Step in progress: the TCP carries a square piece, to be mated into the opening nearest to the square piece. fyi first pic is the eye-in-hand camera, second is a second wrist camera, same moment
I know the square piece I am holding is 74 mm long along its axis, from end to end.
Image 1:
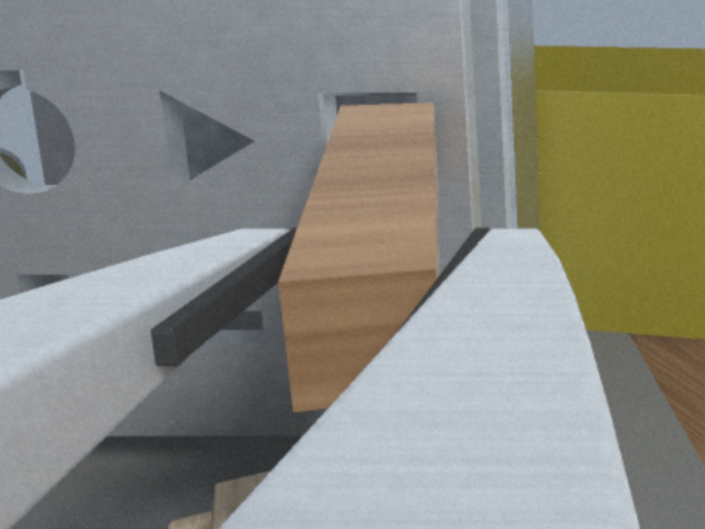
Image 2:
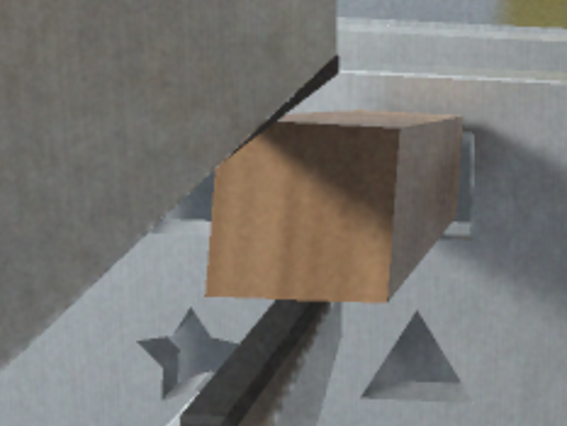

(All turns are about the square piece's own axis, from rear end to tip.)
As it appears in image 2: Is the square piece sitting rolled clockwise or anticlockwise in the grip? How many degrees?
clockwise, 2.1°

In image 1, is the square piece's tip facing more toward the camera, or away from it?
away
